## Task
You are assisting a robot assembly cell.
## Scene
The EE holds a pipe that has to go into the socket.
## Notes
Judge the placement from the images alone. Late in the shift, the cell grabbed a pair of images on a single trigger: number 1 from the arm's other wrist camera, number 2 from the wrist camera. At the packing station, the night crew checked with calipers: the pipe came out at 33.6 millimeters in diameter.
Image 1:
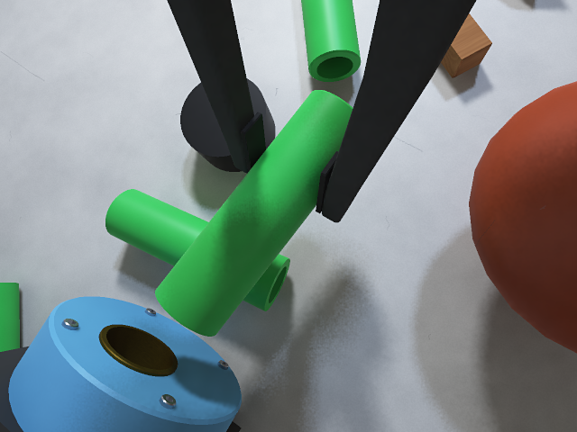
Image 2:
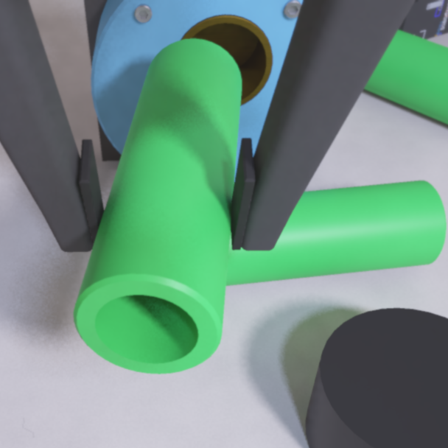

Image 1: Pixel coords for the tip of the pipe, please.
(187, 310)
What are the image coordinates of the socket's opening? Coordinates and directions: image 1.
(141, 347)
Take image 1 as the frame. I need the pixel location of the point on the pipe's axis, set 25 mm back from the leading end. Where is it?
(221, 266)
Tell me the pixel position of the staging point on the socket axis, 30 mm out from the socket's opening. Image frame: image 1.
(175, 291)
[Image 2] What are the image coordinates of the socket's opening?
(222, 66)
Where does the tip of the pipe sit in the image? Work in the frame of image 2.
(193, 85)
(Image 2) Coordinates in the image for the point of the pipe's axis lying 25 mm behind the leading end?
(186, 123)
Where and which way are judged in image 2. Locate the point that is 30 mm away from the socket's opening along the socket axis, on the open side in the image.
(228, 106)
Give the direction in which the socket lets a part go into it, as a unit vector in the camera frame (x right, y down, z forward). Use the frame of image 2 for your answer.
[0.00, -0.72, 0.70]
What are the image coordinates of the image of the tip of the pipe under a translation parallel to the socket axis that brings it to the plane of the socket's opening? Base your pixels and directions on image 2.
(191, 49)
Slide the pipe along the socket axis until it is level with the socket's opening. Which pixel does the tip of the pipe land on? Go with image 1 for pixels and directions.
(153, 365)
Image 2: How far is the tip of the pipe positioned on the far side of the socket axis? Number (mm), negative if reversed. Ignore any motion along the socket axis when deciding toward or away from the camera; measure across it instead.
-9
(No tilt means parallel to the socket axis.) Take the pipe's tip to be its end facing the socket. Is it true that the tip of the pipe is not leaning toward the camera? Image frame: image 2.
Yes
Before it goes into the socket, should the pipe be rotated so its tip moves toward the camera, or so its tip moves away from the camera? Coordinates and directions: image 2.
It should be rotated so its tip moves toward the camera.
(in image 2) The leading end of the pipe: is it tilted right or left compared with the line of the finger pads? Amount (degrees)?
7° right
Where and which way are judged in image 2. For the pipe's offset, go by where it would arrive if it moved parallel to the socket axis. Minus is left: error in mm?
-11 mm
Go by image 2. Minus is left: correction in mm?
11 mm
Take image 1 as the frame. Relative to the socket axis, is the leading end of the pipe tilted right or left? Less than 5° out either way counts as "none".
left
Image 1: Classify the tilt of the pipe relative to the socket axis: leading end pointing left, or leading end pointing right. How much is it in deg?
7° left
